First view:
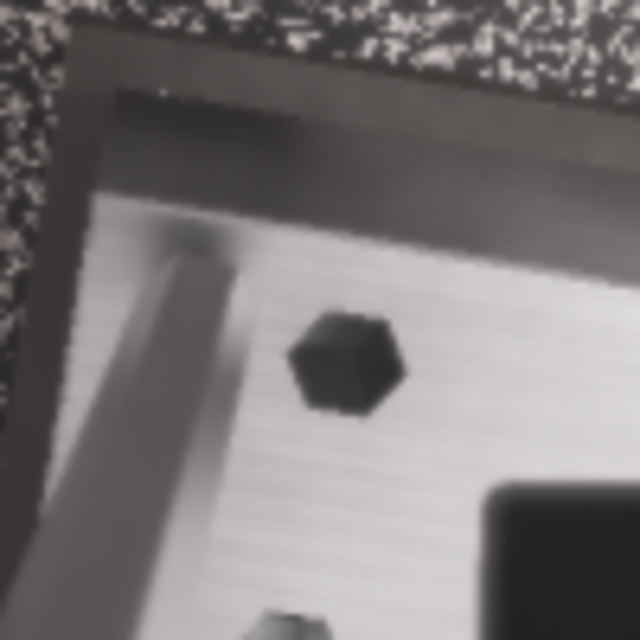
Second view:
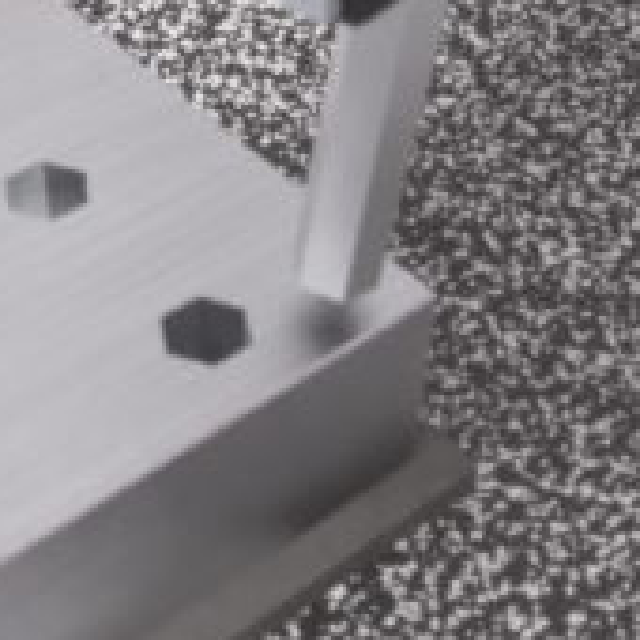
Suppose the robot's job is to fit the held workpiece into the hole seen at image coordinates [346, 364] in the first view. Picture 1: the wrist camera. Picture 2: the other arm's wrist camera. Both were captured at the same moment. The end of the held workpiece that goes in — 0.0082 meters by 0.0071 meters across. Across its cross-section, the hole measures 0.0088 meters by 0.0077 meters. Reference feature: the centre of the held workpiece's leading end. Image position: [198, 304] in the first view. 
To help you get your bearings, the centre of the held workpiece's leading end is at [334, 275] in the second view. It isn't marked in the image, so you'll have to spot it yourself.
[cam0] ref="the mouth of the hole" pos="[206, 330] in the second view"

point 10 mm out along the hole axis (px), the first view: [360, 443]
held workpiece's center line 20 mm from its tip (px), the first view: [148, 458]
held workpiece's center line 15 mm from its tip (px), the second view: [365, 134]
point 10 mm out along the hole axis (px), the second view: [206, 245]
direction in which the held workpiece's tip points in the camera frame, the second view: [-0.17, 0.71, 0.69]
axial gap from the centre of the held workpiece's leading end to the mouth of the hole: 3 mm
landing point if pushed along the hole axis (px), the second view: [332, 300]
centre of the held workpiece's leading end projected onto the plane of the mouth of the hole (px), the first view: [199, 284]
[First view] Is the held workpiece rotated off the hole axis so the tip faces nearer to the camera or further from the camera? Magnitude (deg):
further, 3°
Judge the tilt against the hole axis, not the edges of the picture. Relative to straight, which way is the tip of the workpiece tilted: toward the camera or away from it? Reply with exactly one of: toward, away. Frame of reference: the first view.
away
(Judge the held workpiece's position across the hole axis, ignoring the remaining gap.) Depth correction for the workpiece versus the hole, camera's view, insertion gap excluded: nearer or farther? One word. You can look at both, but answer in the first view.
farther
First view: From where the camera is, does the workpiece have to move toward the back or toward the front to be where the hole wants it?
back
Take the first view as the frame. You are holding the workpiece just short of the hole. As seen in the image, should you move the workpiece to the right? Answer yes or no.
Yes
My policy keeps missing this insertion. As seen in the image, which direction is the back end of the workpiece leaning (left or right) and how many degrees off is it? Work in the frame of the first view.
Left, 7 degrees
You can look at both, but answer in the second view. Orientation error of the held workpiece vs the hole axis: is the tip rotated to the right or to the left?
left
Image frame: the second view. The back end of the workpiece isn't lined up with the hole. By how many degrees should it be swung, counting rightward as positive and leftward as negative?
-6°
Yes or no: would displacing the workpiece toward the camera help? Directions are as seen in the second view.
Yes
